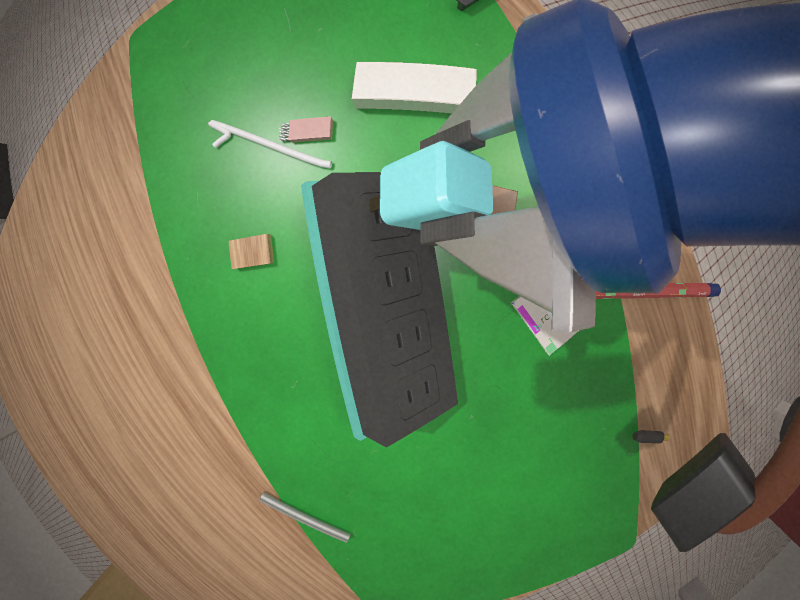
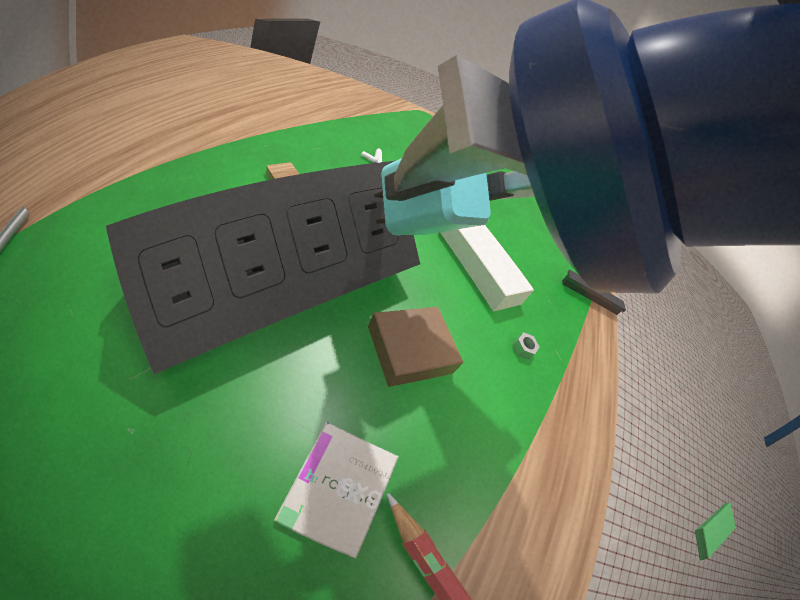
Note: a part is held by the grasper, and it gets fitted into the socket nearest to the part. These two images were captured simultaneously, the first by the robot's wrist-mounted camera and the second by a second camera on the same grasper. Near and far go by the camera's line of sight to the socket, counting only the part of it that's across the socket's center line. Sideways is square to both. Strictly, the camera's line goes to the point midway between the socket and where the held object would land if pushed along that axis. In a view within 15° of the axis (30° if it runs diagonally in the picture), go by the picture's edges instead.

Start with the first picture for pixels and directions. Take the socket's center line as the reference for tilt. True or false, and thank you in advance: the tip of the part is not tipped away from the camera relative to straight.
False

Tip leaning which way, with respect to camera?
Away from the camera.

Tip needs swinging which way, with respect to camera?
Toward the camera.

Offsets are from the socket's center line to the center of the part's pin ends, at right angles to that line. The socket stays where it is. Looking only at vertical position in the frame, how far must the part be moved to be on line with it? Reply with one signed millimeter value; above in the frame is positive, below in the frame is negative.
-4.4 mm

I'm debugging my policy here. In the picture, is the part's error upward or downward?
Upward

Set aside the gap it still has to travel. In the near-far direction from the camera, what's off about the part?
It's too near the camera.

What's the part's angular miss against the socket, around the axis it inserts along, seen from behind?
13 degrees clockwise

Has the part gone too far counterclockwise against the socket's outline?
No

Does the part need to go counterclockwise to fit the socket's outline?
Yes
